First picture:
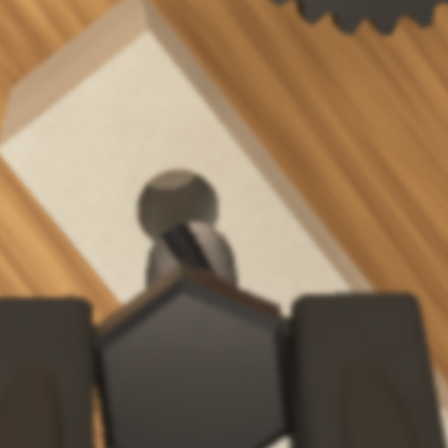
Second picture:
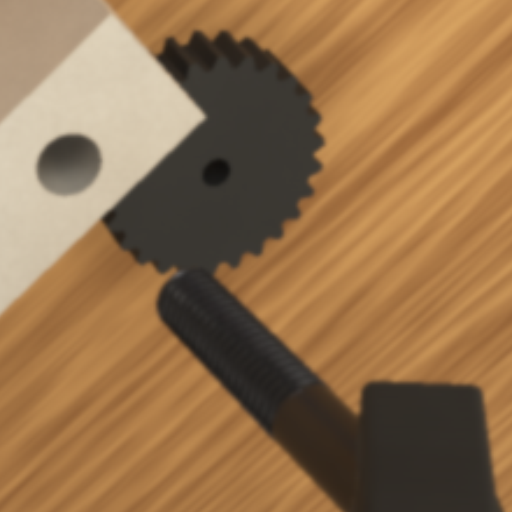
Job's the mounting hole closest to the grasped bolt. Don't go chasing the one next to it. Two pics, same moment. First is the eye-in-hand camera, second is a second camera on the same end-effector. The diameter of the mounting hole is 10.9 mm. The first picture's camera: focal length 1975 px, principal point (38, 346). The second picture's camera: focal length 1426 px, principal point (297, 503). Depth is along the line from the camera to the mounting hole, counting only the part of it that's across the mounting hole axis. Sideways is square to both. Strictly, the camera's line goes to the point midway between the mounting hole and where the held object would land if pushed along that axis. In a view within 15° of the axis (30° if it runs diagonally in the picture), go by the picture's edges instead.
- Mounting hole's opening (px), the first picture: (178, 209)
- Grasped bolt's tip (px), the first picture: (191, 265)
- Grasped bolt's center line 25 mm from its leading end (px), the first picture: (192, 305)
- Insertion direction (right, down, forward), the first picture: [0.02, -0.29, 0.96]
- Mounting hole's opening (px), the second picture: (69, 165)
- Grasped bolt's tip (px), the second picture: (185, 296)
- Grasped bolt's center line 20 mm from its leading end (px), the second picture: (256, 368)
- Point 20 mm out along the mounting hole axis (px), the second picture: (114, 229)
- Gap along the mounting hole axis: 4.1 cm
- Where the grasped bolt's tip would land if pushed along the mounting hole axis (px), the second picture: (86, 159)
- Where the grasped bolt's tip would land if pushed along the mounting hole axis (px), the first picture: (175, 187)
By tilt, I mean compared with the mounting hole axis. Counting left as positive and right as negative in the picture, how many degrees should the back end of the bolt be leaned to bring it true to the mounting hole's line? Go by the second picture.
6°
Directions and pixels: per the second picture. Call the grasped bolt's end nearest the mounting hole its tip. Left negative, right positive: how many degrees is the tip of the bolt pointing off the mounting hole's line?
-6°
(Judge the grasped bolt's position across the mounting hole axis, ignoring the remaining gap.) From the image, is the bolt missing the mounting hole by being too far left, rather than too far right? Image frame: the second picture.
No
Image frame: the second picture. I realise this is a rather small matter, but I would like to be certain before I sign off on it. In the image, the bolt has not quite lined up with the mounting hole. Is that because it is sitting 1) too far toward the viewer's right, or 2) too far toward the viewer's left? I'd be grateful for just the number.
1
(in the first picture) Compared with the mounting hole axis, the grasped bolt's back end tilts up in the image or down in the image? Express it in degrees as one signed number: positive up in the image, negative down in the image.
5
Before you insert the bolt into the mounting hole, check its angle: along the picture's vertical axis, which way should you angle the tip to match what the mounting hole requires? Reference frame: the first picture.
Up
